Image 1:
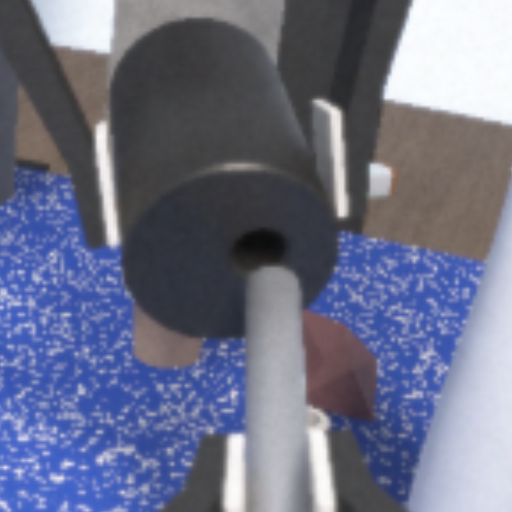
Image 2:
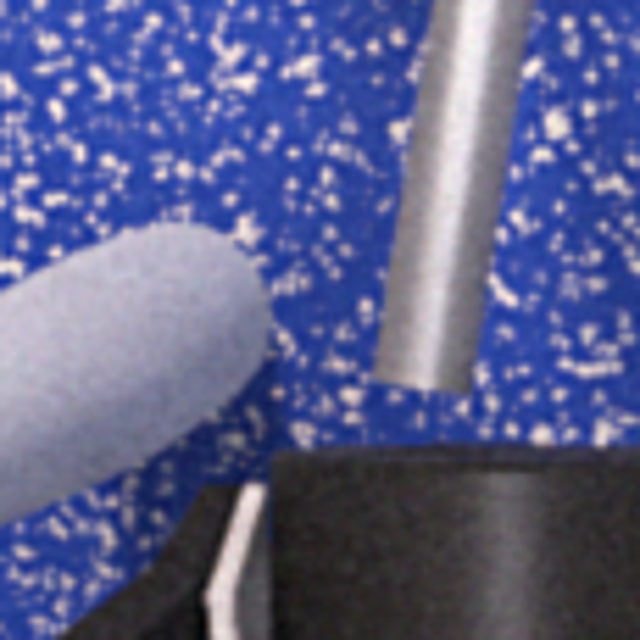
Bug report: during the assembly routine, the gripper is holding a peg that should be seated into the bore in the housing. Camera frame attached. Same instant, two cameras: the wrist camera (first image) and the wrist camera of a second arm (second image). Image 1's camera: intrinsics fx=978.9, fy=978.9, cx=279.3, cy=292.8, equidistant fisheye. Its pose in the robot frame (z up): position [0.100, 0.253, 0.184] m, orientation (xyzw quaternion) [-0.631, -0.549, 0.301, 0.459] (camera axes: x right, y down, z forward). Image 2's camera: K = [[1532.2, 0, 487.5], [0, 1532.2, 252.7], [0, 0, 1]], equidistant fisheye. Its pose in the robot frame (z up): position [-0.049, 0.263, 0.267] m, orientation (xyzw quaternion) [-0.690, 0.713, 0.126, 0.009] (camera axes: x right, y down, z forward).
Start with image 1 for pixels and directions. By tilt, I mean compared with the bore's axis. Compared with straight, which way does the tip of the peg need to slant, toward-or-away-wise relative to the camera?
Toward the camera

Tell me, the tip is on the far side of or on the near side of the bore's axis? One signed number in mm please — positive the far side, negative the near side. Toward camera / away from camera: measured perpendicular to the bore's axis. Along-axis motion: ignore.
3.9

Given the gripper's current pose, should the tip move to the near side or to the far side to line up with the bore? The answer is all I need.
near side
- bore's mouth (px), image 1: (260, 254)
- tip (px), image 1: (272, 287)
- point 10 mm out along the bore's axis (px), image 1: (267, 282)
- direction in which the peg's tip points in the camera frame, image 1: [-0.02, -0.62, 0.78]
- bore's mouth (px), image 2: (433, 451)
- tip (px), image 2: (421, 386)
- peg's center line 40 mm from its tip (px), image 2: (475, 51)
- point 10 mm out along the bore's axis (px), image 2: (433, 364)
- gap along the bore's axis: 7.4 mm
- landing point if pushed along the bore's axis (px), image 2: (421, 450)
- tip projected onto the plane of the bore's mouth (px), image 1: (267, 267)

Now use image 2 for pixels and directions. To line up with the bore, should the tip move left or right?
right

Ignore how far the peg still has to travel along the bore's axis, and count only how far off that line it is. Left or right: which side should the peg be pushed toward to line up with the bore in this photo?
right
